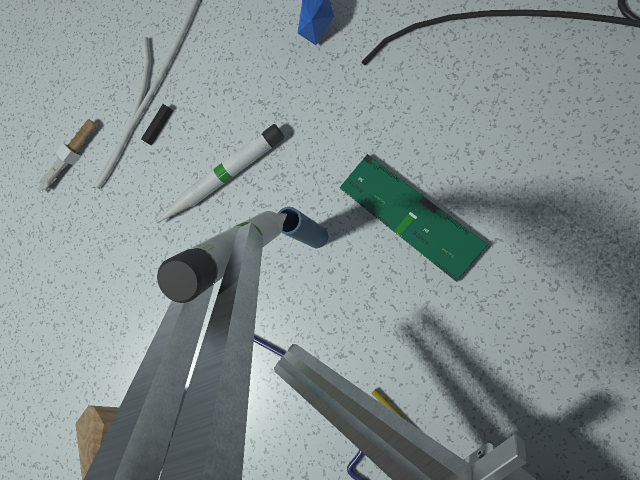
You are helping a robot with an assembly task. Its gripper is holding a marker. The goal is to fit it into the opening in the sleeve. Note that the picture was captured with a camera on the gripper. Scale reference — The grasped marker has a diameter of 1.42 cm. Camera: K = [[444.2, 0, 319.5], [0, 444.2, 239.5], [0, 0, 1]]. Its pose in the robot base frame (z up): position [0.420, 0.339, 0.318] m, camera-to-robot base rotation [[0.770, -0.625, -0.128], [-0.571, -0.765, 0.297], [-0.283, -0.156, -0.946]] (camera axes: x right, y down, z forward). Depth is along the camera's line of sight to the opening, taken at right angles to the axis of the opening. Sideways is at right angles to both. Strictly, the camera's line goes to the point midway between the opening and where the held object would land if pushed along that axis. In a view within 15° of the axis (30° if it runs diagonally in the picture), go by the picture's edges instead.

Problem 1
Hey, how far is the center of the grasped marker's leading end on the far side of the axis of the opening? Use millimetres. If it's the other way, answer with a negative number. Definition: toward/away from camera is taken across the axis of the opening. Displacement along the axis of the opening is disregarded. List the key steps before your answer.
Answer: Leading end at (285, 214), opening at (287, 220)
Gap along the axis ≈ 22.1 mm
Pushed straight in, it lands at (298, 222)
Its miss has a component of 10.0 px closer to the camera
Scale that way ≈ 1.48 px/mm
Offset = 10.0 / 1.48 = 6.8 mm
Answer: -6.8
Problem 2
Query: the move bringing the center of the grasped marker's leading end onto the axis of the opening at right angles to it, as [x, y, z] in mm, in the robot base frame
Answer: [-4.5, 5.4, 0.0]
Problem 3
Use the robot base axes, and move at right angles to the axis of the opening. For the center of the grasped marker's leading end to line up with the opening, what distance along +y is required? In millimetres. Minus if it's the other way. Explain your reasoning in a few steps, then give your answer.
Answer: Move down in the image ≈ 2.1 mm, along [-0.93, -0.38, 0.00]
Move farther from the camera ≈ 6.7 mm, along [-0.38, 0.93, 0.00]
y: 2.1 × -0.38 + 6.7 × 0.93 = 5.4 mm
Answer: 5.4
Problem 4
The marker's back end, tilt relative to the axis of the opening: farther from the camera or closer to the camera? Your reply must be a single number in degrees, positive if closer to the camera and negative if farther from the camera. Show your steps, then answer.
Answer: Leading end at (285, 214)
50 mm back along its center line: (259, 231)
If it were straight, that would be at (247, 192)
The difference has a component of 25.8 px closer to the camera
At about 1.92 px/mm, that's 25.8 / 1.92 = 13.4 mm
Its back end leans asin(13.4 / 50) = 16° that way, so its leading end points farther from the camera
Answer: 16
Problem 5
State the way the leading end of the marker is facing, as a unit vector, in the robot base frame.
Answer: [0.14, 0.35, -0.93]
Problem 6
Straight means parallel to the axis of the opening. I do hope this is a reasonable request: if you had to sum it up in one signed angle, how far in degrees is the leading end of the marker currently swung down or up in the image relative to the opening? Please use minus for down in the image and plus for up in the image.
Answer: +15°
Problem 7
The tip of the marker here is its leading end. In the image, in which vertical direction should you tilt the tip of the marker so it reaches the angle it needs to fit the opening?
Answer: Down
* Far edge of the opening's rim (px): (278, 215)
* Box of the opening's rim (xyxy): [276, 208, 299, 231]
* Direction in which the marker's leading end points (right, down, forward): [0.17, -0.21, 0.96]
